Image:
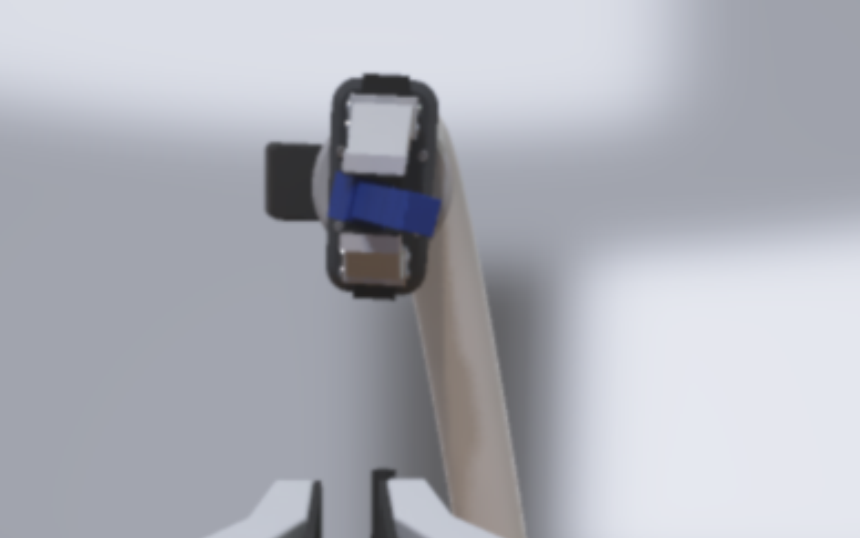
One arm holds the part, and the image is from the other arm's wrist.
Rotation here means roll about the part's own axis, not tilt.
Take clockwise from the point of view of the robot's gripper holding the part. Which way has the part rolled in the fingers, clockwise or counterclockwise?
counterclockwise
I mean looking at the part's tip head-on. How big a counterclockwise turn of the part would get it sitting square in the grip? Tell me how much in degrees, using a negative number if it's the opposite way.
+11
